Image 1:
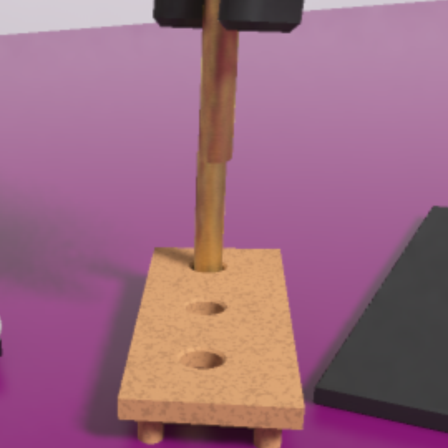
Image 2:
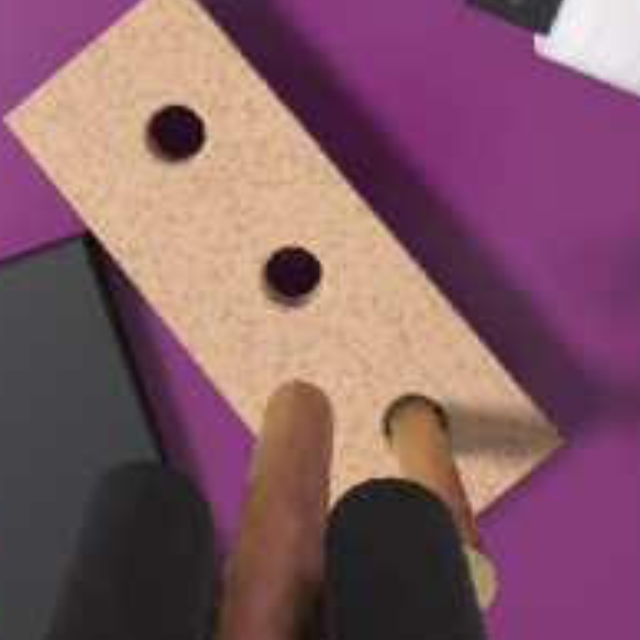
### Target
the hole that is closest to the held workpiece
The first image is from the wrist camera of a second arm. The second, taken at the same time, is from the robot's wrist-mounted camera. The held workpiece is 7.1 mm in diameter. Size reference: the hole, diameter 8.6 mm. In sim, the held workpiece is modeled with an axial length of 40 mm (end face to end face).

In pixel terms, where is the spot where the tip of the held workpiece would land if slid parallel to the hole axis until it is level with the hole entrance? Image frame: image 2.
[293, 289]

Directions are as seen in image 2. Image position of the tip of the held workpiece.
[299, 417]

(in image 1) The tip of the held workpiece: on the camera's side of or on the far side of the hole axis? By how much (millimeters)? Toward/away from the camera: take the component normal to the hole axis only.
1.1 mm to the far side

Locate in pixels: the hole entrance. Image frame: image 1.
[205, 306]

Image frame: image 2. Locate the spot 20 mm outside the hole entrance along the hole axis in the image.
[297, 341]

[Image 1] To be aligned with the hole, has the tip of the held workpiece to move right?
no

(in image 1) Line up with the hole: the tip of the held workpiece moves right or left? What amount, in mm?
1.0 mm left

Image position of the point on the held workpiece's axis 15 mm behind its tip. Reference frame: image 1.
[218, 85]

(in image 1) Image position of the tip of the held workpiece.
[215, 157]

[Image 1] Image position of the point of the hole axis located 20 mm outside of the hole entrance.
[208, 221]

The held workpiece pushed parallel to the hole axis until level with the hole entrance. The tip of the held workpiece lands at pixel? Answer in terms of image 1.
[209, 304]

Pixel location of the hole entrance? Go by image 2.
[294, 278]

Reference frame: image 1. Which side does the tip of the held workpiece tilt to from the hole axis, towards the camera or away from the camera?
away

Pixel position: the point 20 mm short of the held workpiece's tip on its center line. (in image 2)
[282, 525]

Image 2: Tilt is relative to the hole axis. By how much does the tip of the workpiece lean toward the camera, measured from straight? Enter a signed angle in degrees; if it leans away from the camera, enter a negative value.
-6°

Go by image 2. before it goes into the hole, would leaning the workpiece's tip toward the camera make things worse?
no
